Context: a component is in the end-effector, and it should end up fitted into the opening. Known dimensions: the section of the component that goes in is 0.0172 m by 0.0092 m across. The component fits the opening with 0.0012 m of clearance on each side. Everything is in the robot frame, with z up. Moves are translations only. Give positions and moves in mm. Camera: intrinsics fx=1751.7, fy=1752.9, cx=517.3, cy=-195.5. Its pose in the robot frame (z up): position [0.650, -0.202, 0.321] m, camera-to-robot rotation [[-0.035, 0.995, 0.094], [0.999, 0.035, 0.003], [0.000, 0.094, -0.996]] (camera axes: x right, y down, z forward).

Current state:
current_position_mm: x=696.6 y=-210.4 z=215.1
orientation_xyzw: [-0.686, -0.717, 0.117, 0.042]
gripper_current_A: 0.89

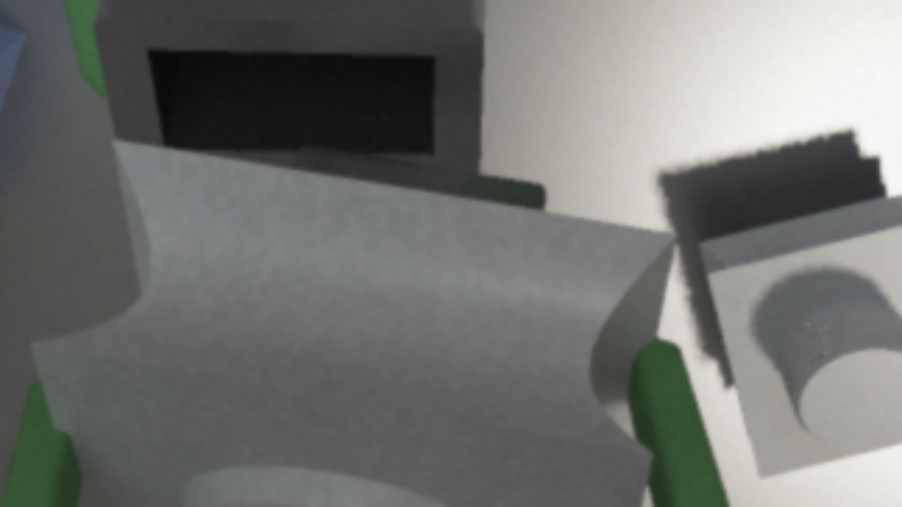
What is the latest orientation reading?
[-0.686, -0.717, 0.117, 0.042]
